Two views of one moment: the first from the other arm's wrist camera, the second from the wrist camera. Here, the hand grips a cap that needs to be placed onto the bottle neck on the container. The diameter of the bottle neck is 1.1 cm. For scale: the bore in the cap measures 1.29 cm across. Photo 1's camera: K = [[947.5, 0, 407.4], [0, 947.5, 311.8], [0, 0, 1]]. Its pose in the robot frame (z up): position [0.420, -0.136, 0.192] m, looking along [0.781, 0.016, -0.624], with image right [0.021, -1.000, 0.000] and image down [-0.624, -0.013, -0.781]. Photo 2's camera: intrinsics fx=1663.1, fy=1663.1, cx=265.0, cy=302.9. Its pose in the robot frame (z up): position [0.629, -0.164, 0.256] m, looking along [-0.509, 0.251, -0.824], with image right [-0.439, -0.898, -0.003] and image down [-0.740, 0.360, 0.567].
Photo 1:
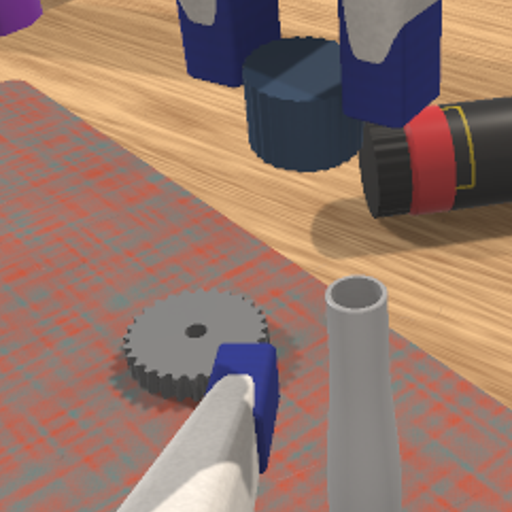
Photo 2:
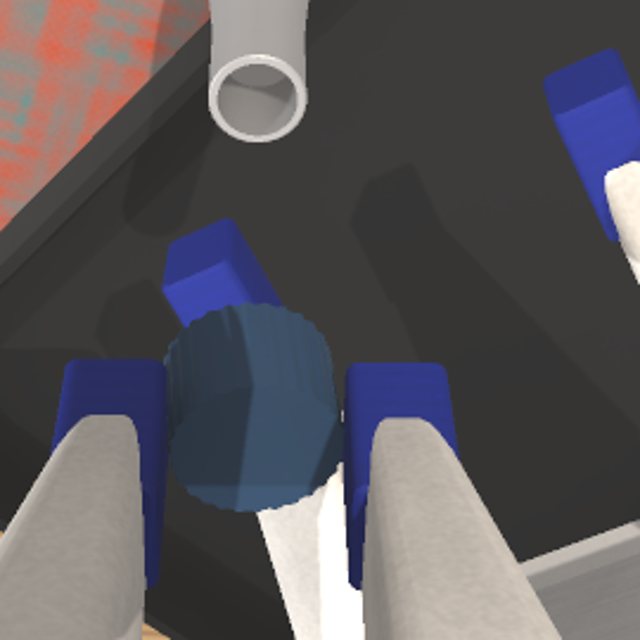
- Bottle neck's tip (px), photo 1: [356, 292]
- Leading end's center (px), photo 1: [306, 137]
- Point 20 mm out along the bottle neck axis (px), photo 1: [352, 194]
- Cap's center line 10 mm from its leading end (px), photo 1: [303, 77]
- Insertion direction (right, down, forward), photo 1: [0.00, 0.78, 0.62]
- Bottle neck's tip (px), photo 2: [257, 100]
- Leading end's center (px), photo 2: [247, 367]
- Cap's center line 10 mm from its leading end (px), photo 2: [256, 439]
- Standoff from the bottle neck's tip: 35 mm
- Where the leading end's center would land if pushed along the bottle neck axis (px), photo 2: [250, 183]
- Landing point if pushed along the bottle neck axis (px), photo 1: [320, 326]

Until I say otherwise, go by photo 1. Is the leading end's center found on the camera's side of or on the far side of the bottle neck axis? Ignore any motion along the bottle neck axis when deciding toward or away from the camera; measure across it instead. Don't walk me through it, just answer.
Camera's side

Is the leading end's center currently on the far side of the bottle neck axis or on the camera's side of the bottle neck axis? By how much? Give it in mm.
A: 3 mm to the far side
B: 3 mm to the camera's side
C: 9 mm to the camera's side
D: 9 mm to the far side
C

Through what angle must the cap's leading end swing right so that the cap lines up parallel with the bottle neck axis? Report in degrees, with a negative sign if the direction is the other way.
2

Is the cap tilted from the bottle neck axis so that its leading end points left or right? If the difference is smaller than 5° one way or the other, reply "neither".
neither

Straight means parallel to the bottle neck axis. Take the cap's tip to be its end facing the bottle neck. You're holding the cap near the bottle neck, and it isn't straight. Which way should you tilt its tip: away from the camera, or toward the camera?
toward

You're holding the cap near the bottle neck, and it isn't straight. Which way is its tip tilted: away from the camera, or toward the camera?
away

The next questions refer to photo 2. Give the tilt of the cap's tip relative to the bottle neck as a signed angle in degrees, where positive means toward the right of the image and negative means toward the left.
-6°
